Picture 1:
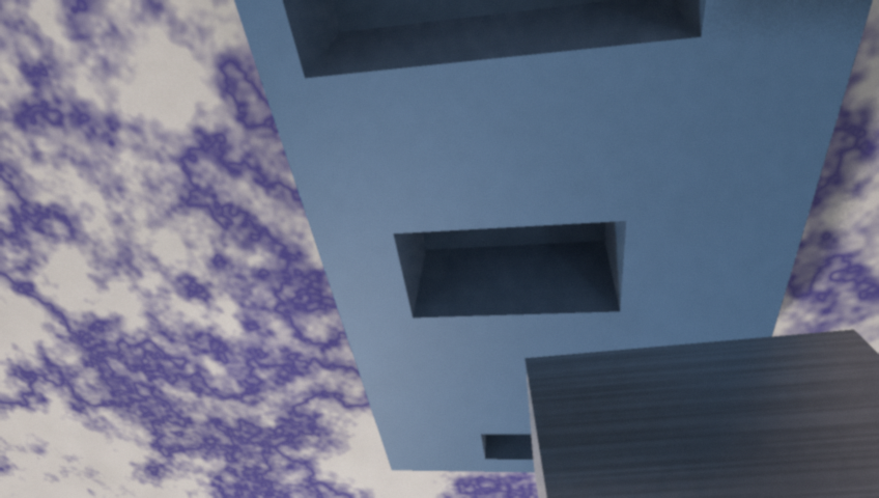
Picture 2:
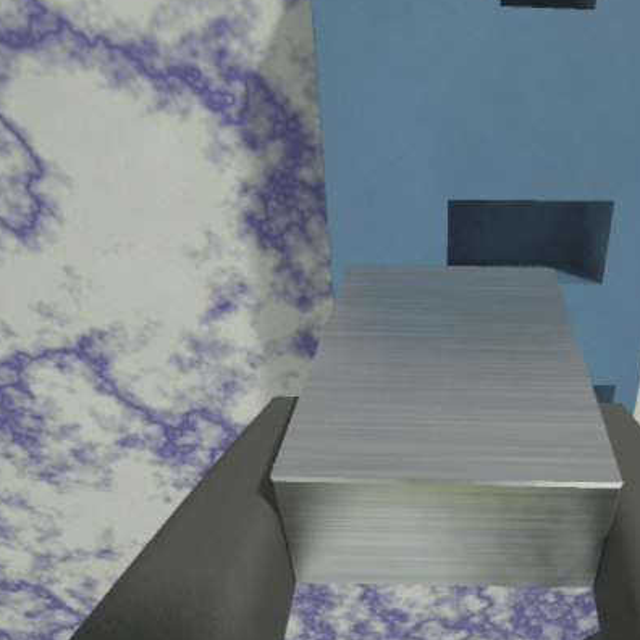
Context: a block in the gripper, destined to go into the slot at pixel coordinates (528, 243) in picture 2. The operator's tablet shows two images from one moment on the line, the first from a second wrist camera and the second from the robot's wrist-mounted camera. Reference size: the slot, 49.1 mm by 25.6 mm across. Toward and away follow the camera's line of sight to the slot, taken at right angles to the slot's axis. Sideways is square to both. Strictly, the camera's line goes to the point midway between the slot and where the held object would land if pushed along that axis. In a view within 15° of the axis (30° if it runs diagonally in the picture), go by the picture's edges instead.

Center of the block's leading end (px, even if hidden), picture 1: [679, 401]
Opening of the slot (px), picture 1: [509, 273]
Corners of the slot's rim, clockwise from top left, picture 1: [393, 233], [626, 220], [620, 311], [412, 317]
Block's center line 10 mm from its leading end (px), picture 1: [703, 451]
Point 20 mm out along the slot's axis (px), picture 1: [509, 338]
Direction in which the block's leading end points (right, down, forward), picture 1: [0.03, -0.47, 0.88]
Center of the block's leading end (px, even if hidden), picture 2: [450, 309]
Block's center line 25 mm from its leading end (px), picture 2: [449, 369]
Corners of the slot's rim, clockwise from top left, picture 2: [448, 199], [614, 200], [602, 284], [446, 285]
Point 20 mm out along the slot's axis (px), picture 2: [544, 262]
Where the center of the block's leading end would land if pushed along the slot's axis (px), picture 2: [439, 263]
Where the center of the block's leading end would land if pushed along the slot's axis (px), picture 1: [635, 247]
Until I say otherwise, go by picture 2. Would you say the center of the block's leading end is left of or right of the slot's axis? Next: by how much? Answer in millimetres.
26 mm left
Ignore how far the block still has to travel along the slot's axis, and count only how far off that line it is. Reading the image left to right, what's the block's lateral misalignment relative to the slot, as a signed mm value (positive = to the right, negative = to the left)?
-26 mm
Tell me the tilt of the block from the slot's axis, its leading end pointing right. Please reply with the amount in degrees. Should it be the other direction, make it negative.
9
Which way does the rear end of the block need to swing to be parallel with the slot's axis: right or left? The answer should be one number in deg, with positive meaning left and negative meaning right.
-9
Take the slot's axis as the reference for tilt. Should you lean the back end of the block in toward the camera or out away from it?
toward
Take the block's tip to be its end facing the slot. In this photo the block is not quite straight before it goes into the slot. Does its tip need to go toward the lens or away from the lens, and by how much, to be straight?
Away from the lens, 5°
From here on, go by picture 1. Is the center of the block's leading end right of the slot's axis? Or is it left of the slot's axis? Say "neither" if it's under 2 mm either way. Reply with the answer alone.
Right
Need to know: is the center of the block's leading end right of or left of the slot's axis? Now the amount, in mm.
27 mm right
